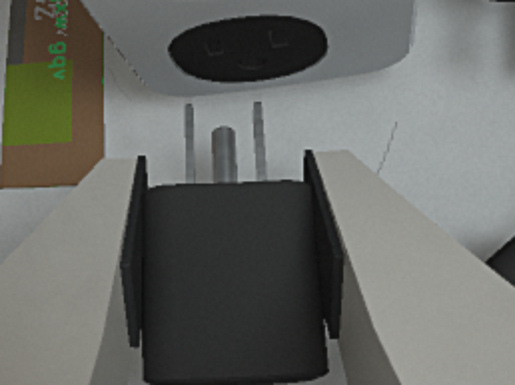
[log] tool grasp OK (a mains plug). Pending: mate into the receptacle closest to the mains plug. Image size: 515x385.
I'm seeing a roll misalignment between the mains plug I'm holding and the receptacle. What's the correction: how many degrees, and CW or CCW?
10° CCW

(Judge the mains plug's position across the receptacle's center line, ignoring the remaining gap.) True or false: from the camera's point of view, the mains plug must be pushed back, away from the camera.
False

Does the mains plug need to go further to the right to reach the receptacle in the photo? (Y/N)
Y

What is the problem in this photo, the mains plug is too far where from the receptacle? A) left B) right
A

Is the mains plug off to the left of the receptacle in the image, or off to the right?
It's off to the left.

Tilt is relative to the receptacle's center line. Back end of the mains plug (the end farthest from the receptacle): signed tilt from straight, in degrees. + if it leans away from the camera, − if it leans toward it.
-5°

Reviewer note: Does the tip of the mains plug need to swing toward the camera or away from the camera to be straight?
The tip needs to swing 5° toward the camera.

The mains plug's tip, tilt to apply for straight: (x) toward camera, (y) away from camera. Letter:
x
